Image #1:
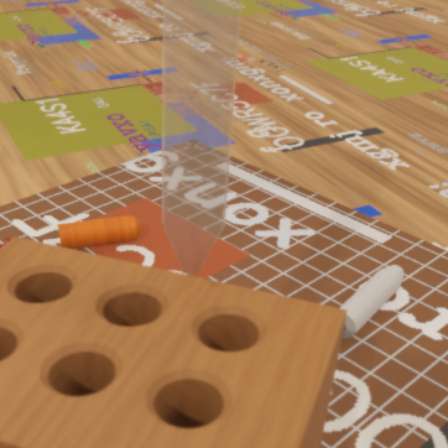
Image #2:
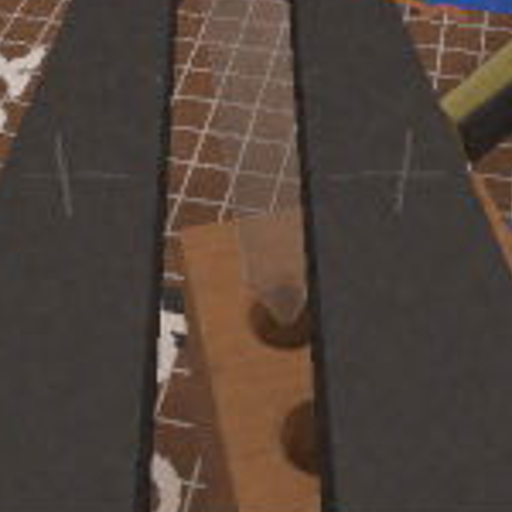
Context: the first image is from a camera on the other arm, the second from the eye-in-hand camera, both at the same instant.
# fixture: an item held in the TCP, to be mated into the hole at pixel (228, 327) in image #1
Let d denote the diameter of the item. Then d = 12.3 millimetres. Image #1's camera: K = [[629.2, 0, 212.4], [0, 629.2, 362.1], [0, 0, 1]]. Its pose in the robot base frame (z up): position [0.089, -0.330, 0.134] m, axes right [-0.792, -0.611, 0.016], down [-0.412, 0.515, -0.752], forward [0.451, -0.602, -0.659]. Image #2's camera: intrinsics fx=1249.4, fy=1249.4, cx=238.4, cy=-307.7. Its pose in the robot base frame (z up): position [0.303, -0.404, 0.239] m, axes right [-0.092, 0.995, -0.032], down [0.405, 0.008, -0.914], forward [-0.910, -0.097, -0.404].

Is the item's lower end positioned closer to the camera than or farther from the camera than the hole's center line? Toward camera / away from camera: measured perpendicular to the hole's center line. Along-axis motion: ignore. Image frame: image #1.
Farther

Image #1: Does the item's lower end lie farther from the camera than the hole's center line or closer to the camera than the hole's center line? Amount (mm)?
5.2 mm farther

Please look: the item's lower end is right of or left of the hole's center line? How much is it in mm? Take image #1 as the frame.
8.0 mm left

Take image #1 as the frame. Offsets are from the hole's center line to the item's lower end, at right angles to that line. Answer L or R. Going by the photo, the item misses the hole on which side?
L

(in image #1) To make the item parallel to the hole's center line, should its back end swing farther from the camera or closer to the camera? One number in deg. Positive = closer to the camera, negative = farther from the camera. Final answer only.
4

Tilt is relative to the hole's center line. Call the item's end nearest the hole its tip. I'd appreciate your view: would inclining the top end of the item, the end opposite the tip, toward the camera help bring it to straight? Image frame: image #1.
Yes

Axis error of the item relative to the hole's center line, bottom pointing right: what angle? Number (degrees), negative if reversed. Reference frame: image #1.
-2

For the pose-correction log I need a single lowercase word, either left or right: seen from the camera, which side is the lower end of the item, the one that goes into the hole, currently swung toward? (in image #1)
left
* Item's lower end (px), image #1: (191, 272)
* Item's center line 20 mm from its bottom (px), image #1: (195, 177)
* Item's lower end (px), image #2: (287, 316)
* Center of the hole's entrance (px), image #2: (287, 311)
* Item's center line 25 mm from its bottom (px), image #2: (272, 202)
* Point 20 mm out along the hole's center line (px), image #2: (285, 225)
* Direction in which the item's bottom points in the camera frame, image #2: [0.11, 0.91, 0.40]
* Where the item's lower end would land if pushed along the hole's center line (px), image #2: (288, 360)
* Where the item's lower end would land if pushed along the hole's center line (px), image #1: (191, 312)

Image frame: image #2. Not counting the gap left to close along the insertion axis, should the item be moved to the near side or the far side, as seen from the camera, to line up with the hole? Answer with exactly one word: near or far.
far

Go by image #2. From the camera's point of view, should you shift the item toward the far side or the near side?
The far side
